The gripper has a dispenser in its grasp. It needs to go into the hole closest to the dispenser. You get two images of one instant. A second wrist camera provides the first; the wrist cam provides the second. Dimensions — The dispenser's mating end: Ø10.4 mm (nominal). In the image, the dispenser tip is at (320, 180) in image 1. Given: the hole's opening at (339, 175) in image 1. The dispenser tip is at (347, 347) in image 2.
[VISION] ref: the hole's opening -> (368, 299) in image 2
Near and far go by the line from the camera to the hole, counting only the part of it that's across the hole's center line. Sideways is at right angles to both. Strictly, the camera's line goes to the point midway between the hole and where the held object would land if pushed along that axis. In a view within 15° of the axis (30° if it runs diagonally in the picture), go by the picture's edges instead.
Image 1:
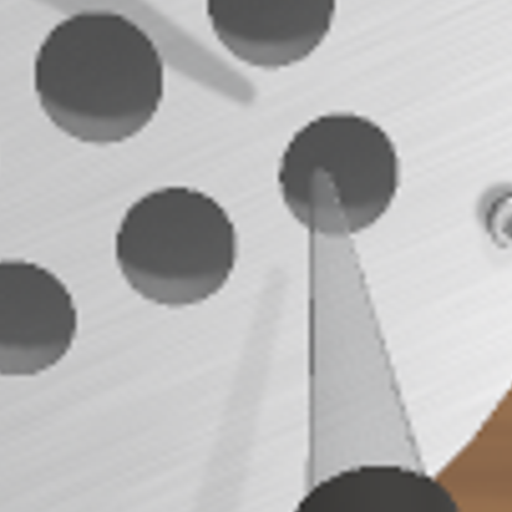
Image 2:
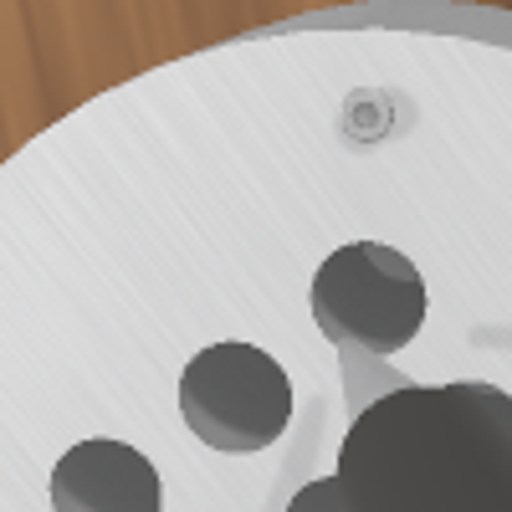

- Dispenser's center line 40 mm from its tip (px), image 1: (366, 478)
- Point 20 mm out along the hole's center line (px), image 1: (379, 262)
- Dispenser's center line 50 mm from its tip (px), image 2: (433, 486)
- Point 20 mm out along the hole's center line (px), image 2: (345, 339)
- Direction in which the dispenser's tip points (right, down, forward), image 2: [-0.24, -0.36, 0.90]
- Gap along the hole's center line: 6.6 mm
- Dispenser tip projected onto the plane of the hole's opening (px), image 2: (355, 334)
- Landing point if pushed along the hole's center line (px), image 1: (308, 153)
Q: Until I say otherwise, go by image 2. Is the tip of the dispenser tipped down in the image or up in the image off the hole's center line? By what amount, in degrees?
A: Up, 1 degree
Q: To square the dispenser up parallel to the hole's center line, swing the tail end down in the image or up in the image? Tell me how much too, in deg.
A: Up, 1 degree
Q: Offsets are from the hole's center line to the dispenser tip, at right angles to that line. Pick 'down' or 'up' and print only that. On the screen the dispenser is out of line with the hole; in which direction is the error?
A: down
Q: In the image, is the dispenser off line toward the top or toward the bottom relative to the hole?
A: Toward the bottom
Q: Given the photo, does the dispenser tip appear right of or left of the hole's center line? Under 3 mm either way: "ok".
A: ok
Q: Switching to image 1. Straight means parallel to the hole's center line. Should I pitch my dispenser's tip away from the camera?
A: Yes.
